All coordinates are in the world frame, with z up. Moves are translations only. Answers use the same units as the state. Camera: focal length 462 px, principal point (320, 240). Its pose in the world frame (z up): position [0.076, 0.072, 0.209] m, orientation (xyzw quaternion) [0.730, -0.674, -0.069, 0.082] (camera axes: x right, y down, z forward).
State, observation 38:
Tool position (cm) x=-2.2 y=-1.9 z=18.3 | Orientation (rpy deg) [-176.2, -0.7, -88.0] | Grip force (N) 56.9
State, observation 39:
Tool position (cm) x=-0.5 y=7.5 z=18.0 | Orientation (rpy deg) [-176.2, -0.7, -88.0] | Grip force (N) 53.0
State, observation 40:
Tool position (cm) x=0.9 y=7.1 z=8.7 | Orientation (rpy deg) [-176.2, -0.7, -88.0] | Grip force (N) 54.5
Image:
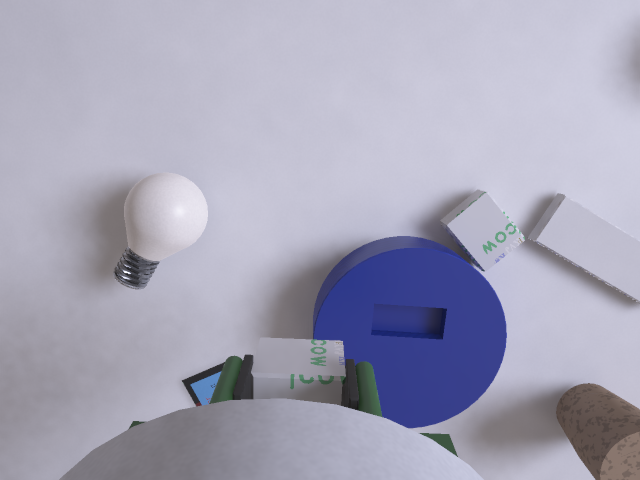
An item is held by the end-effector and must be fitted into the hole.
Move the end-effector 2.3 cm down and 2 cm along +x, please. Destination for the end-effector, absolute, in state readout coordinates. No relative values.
x=2.9 y=7.1 z=6.4

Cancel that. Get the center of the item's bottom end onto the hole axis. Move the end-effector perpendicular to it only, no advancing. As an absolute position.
x=0.9 y=3.0 z=8.7
